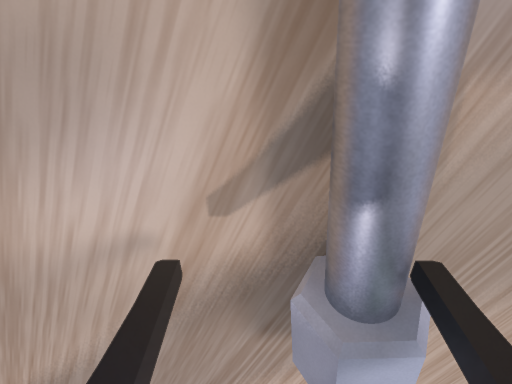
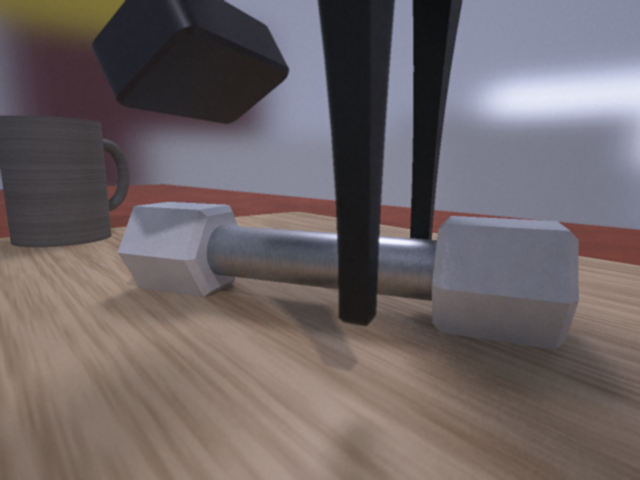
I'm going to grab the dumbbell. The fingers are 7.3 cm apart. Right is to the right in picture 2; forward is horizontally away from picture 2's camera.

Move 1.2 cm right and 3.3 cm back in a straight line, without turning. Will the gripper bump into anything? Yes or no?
Yes
